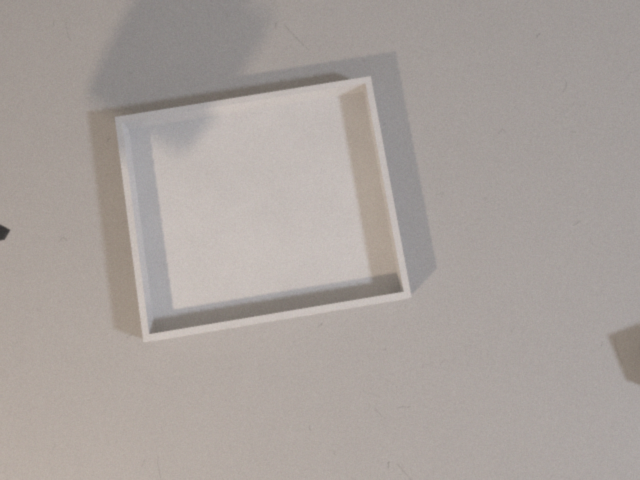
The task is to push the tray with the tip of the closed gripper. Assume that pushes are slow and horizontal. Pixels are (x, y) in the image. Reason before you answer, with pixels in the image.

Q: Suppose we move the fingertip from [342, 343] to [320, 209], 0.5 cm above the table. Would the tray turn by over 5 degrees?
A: Center of mass: [262, 209]
Looking along the push, its line passes 3.6 cm right of the center of mass.
Pushing on the right turns it counterclockwise.
Answer: Yes.
